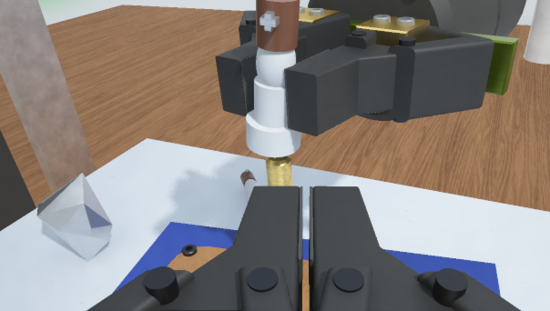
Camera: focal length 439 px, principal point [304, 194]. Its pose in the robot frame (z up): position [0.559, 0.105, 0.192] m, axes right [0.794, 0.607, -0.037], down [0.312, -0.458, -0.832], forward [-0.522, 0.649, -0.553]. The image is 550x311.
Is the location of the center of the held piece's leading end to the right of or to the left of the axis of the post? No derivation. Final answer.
left

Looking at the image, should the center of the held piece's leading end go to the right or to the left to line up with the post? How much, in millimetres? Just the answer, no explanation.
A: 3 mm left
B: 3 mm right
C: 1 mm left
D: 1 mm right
D

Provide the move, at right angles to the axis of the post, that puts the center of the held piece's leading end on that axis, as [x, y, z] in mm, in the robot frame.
[-0.5, 2.0, 0.0]

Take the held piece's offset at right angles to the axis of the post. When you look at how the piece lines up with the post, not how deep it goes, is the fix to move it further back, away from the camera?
Yes

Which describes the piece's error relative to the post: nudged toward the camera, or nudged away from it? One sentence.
It's nudged toward the camera.

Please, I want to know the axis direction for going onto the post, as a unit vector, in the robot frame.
[0.00, 0.00, -1.00]

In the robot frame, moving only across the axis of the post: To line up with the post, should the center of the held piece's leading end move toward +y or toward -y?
+y

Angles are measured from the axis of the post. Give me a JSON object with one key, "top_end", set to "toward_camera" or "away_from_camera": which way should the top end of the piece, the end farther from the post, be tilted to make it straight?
{"top_end": "away_from_camera"}

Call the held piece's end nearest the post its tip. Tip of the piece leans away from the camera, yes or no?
Yes

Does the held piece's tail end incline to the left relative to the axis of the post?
no

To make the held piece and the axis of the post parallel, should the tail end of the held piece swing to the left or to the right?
left

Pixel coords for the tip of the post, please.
[278, 156]

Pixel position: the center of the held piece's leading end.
[273, 143]

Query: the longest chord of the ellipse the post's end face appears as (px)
19 px

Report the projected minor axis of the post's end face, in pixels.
9 px

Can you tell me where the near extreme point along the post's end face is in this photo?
[278, 161]

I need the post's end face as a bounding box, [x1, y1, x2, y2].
[268, 152, 287, 161]

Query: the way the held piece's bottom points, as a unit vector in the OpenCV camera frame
[-0.07, 0.78, 0.62]

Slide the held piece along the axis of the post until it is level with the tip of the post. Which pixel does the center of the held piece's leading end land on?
[274, 159]

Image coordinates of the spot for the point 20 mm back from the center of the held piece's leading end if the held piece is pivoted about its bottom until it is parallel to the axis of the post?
[268, 78]
